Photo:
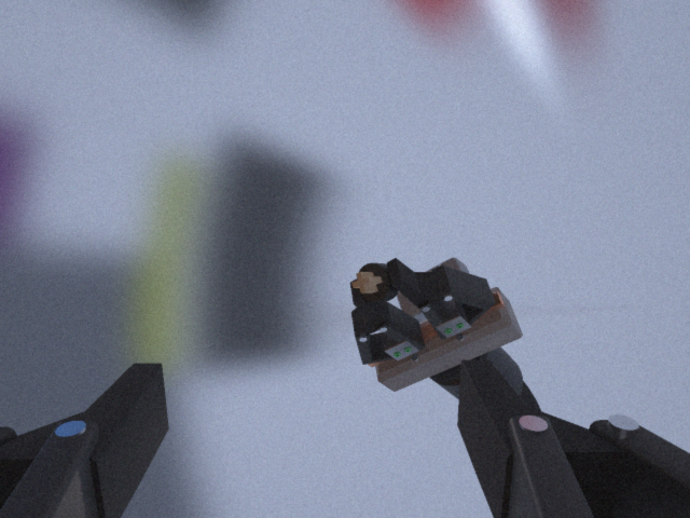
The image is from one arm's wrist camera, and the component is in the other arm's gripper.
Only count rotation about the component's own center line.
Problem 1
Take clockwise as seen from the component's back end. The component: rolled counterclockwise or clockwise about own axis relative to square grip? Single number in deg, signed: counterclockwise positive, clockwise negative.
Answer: 9
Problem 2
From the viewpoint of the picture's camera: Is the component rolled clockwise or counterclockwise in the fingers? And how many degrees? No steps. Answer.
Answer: 9° clockwise
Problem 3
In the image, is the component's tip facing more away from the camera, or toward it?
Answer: Toward
